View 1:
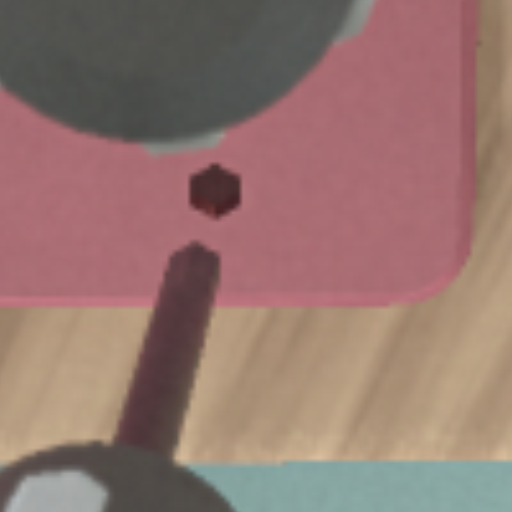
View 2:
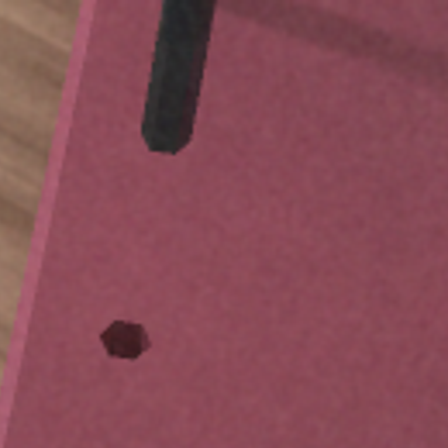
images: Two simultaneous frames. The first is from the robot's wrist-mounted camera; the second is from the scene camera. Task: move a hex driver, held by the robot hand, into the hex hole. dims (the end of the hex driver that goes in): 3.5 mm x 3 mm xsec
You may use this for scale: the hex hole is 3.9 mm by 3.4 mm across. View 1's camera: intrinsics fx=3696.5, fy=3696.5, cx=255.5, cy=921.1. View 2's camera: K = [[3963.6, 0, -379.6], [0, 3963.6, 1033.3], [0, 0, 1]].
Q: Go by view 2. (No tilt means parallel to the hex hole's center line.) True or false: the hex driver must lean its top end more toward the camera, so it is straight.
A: True
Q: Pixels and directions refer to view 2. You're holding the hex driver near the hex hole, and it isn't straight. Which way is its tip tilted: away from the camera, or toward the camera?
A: toward
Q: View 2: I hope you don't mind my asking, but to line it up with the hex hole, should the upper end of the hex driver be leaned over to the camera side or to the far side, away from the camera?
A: Camera side
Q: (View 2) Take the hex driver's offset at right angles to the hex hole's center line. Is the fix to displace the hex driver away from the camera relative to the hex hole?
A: No
